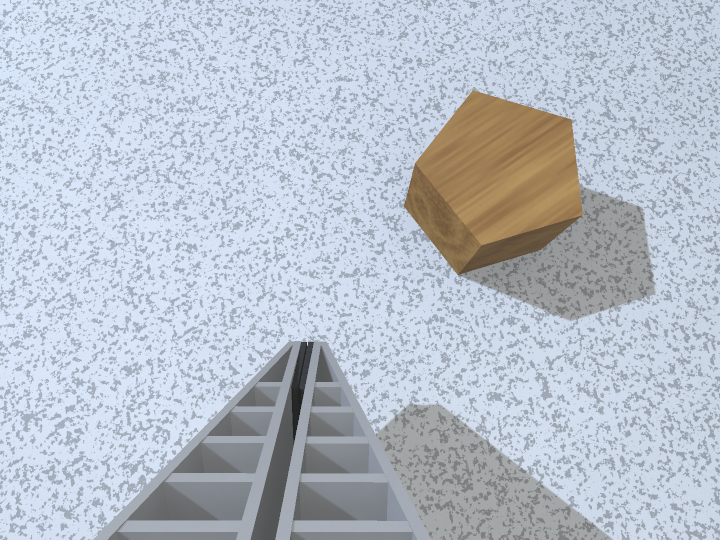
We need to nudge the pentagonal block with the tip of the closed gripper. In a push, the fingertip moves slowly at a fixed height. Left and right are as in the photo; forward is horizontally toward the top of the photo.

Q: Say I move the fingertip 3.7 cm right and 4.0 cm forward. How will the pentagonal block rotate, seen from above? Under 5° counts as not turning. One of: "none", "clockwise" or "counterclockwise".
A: none

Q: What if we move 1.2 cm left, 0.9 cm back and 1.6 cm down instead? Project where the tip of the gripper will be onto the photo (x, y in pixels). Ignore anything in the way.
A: [263, 412]

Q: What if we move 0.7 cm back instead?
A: [307, 401]

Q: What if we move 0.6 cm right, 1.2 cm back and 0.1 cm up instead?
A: [334, 429]
